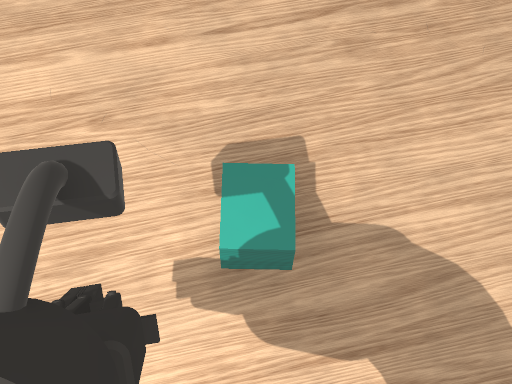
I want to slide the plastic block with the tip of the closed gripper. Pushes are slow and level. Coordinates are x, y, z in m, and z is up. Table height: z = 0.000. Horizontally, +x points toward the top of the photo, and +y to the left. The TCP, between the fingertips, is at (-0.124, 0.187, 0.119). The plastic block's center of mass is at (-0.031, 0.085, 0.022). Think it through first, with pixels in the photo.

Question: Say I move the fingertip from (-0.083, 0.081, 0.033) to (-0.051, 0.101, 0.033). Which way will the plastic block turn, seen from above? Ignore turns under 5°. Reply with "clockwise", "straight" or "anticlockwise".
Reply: Center of mass: (257, 216)
Path: (263, 277) to (237, 236)
Looking along the push, its line passes 0.024 m left of the center of mass.
Pushing on the left turns it clockwise.
Answer: clockwise
